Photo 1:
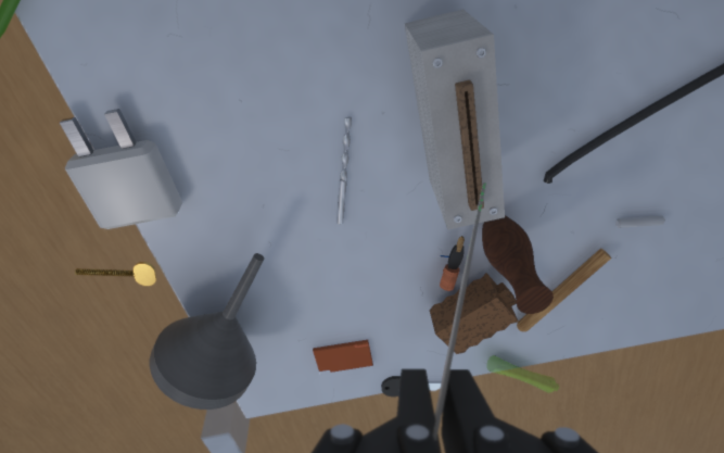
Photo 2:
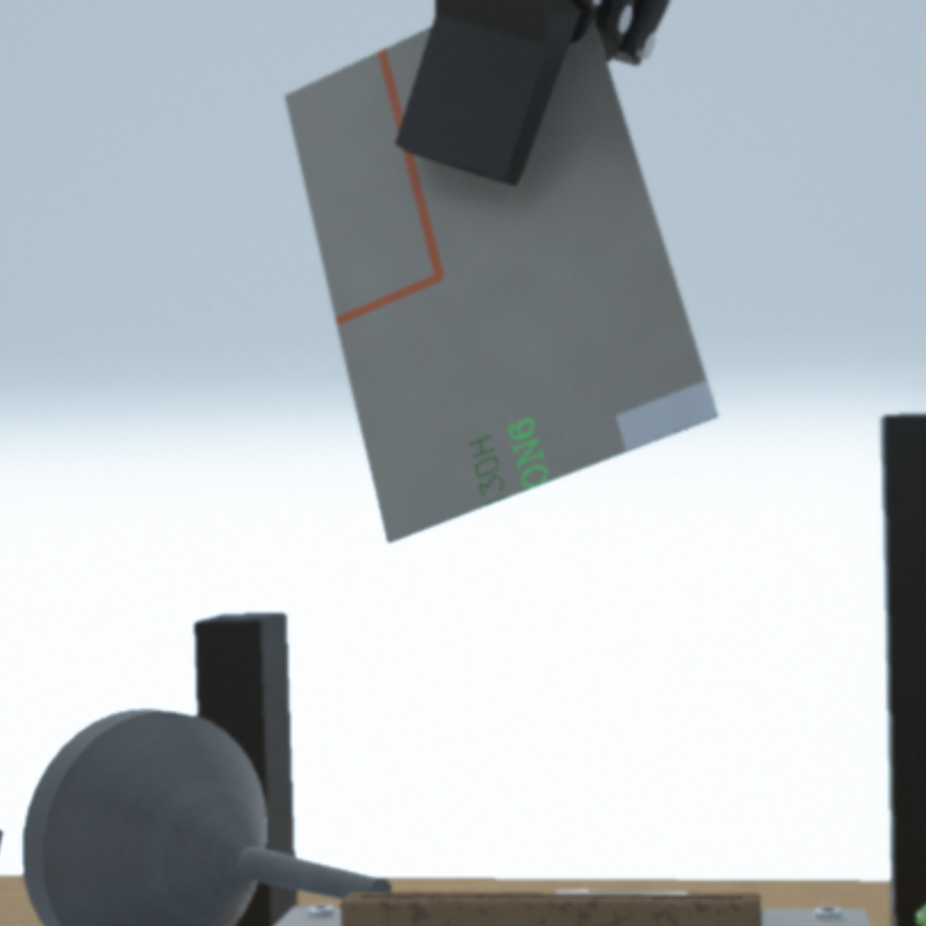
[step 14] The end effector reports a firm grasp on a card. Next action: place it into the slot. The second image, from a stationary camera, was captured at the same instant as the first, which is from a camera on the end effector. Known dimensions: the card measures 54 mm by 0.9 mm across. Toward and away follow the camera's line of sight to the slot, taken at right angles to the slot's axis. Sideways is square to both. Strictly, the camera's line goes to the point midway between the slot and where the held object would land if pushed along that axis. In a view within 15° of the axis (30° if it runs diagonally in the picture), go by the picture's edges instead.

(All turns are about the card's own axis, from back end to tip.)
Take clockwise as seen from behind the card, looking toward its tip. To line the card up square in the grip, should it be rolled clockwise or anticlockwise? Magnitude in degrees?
clockwise, 2°
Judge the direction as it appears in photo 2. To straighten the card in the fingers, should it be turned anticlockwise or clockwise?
anticlockwise
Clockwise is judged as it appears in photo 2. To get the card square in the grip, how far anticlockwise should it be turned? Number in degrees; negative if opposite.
2
